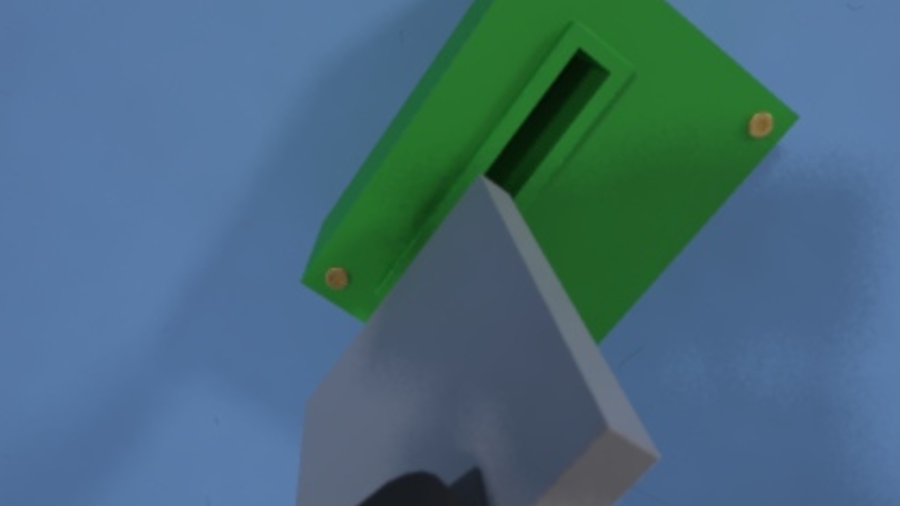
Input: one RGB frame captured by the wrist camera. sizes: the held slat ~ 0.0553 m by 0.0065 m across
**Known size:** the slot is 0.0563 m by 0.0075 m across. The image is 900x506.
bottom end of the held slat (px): [401, 303]
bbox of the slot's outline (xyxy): [395, 46, 611, 311]
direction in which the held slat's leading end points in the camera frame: [-0.09, -0.46, 0.88]
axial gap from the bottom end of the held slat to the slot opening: 11.1 mm
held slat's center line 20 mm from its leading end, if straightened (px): [399, 350]
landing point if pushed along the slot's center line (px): [402, 281]
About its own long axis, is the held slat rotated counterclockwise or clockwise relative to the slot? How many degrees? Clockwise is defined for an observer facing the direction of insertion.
1 degree clockwise
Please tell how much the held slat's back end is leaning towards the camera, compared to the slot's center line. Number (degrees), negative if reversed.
-3
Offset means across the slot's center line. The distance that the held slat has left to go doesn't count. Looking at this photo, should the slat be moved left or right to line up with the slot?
It should be moved right.
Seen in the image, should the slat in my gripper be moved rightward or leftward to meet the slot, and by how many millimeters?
Rightward, 20.4 mm
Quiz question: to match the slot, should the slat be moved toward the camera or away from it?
Toward it
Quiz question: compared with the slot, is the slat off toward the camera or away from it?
Away from it
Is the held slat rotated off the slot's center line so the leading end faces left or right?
left
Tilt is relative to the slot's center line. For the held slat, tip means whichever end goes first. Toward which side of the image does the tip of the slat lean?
Left
